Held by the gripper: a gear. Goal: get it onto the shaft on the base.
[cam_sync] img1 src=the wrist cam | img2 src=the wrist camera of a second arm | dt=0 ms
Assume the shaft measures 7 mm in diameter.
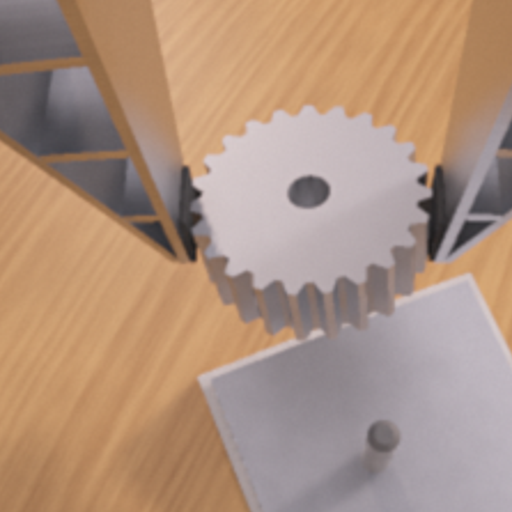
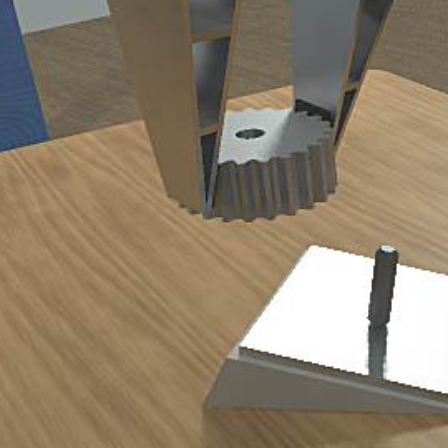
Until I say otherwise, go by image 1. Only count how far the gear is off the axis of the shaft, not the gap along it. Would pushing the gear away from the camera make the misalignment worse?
Yes

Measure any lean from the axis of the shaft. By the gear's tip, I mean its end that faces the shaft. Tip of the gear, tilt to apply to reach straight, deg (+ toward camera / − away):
-8°

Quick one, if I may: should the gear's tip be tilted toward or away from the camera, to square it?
Away

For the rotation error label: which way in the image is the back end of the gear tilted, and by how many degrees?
Left, 6°

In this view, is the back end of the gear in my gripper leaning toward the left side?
Yes

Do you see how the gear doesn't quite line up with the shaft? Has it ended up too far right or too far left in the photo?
It's ended up too far left.

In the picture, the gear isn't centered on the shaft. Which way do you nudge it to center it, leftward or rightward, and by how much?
Rightward, 19 mm

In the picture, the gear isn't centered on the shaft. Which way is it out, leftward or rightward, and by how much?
Leftward, 19 mm
